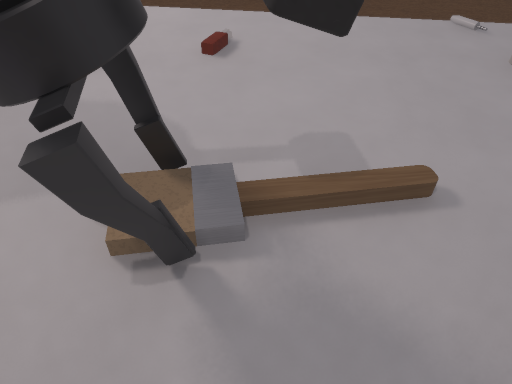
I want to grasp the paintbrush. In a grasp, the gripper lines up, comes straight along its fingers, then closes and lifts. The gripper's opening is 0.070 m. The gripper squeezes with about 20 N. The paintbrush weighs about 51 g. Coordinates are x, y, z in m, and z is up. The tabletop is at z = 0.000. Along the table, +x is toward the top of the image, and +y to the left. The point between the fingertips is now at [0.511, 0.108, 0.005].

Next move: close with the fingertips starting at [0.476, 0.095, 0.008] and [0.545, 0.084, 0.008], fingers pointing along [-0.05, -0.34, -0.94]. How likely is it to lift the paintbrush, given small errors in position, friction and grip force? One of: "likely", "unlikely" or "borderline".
borderline
